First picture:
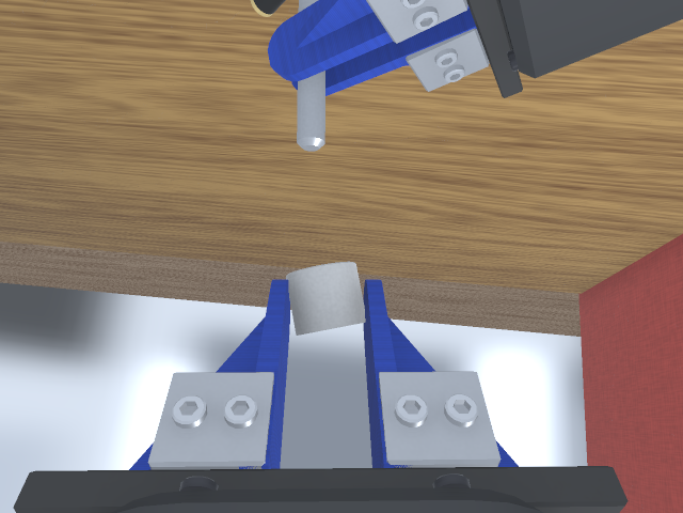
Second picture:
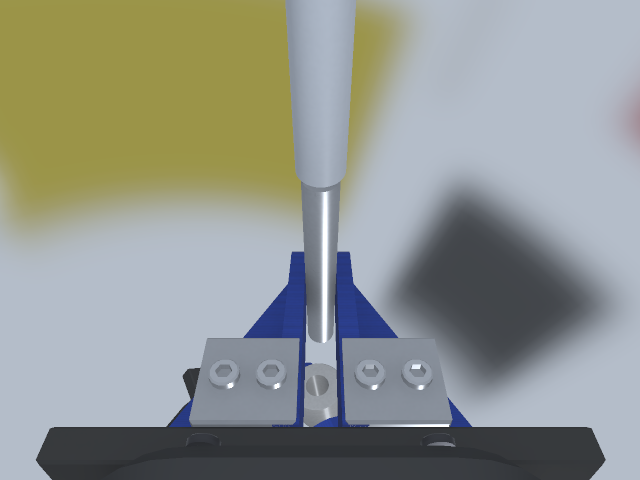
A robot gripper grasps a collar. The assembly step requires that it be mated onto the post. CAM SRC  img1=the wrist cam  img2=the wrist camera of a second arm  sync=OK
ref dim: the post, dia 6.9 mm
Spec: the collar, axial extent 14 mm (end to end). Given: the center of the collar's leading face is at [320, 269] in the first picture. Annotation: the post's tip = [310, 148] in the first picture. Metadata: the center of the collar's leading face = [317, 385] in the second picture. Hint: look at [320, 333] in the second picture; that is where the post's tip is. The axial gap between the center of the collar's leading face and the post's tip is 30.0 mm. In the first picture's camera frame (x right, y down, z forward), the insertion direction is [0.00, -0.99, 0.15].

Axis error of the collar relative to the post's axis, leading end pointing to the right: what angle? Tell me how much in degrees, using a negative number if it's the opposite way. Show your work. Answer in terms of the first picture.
Leading end at [320, 269]
10 mm back along its center line: [328, 312]
If it were straight, that would be at [320, 312]
The difference has a component of 8.3 px to the right
At about 4.4 px/mm, that's 8.3 / 4.4 = 1.9 mm
Its back end leans asin(1.9 / 10) = 11° that way, so its leading end points to the left
Final answer: -11
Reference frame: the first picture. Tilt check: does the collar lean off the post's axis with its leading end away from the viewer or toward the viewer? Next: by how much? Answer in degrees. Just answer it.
toward, 1°
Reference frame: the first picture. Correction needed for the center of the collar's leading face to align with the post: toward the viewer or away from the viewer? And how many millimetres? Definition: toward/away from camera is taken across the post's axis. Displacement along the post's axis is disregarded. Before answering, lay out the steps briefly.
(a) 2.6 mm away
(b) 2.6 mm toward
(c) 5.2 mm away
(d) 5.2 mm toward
The first picture: leading end at [320, 269], post at [310, 148]
The second picture: leading end at [317, 385], post at [320, 333]
Let g be the gap along the axis, d the offset away from the first picture's camera, and s the offset to the right in the first picture
s ≈ 2.5 mm
In the first picture it looks 27.1 mm out along the axis: 0.93 g + 0.36 d = 27.1
In the second picture it looks -1.1 mm across the axis (right is positive): 0.88 d + 0.48 s = -1.1
Solving: g = 30.2 mm, d = -2.6 mm
Final answer: a
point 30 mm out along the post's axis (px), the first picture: [309, 270]
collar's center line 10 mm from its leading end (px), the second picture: [320, 400]
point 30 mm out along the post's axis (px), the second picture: [320, 374]
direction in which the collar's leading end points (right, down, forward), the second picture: [-0.10, -0.71, -0.69]
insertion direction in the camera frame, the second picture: [0.00, -0.60, -0.80]
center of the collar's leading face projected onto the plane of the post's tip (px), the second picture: [316, 345]
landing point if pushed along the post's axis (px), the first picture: [321, 144]
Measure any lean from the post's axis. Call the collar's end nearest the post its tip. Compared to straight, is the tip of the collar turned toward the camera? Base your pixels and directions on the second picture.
No
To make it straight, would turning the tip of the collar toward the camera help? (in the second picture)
Yes
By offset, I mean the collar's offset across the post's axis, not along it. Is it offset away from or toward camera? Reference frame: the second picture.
Toward
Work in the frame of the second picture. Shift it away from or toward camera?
Away
